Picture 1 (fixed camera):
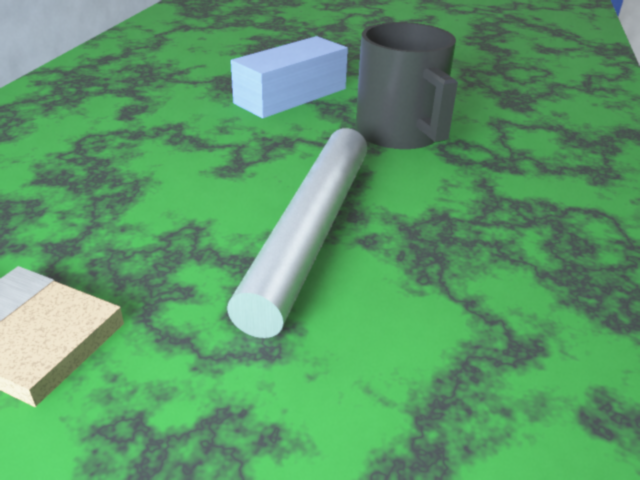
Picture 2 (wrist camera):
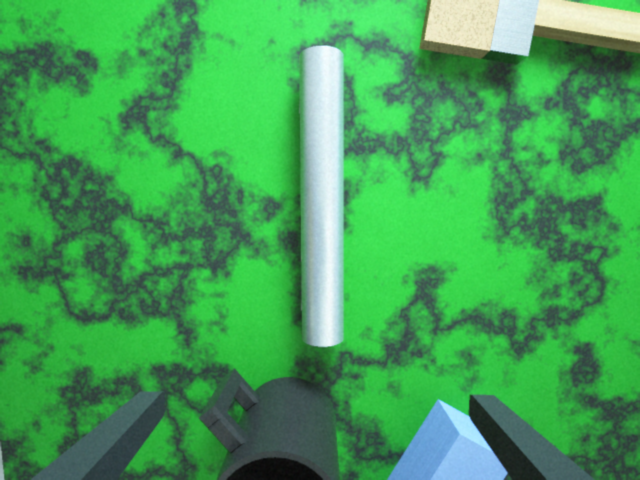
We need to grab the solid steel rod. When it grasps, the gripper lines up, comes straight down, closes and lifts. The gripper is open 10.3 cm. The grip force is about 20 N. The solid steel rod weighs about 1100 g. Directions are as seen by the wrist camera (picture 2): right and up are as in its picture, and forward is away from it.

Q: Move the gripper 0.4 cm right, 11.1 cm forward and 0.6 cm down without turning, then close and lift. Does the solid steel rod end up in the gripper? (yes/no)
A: no

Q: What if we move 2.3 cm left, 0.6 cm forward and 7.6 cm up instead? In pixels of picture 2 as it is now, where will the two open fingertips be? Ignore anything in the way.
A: (109, 179) and (397, 182)

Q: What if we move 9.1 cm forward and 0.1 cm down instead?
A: (234, 330) and (401, 332)
